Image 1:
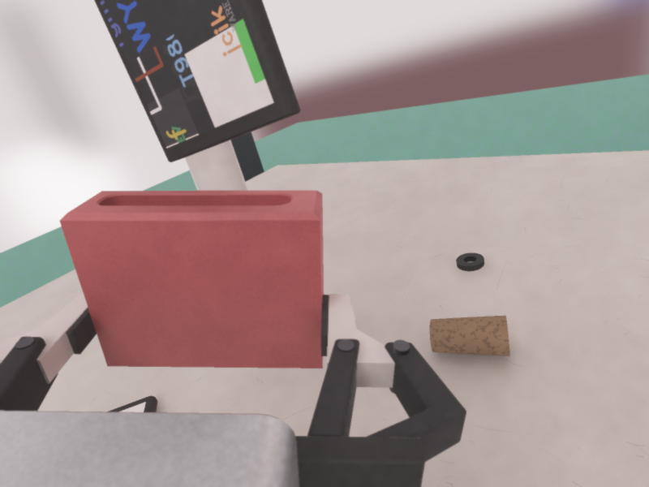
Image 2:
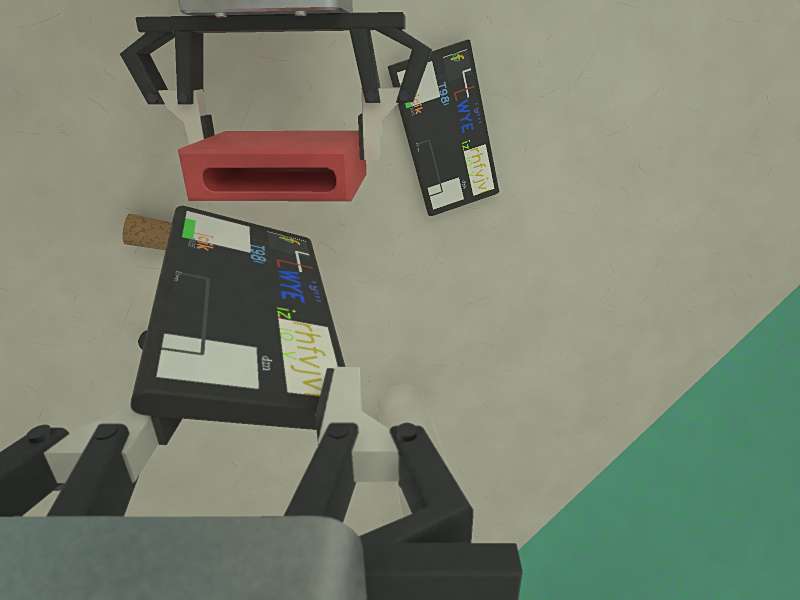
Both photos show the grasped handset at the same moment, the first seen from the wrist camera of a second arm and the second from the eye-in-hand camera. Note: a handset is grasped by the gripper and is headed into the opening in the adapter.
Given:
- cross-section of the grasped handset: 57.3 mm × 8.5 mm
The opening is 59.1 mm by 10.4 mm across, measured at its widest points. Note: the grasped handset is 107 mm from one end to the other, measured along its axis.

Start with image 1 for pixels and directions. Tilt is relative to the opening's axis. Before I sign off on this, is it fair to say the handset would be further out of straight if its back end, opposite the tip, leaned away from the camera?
Yes

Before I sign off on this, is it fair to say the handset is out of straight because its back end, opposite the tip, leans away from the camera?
Yes

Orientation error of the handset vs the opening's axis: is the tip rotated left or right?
Right

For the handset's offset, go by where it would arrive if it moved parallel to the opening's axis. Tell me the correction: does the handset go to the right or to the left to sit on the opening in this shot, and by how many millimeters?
To the left, 12.9 millimeters

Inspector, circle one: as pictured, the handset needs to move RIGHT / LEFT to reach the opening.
Left

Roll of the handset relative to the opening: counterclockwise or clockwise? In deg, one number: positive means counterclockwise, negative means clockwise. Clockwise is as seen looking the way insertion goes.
-23.8

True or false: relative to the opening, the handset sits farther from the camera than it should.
True

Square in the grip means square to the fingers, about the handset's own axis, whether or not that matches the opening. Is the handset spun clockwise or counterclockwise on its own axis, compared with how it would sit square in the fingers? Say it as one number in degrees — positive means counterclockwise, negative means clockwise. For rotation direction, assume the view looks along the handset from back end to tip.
-25.0
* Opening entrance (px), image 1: (195, 199)
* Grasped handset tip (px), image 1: (229, 140)
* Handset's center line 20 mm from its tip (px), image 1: (204, 79)
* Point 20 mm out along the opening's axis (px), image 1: (184, 133)
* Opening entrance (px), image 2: (268, 180)
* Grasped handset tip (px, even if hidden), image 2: (246, 230)
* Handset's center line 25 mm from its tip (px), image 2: (247, 258)
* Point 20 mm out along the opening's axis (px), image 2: (253, 191)
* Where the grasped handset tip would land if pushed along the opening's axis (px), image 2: (257, 220)
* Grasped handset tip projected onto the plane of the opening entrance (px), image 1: (234, 180)
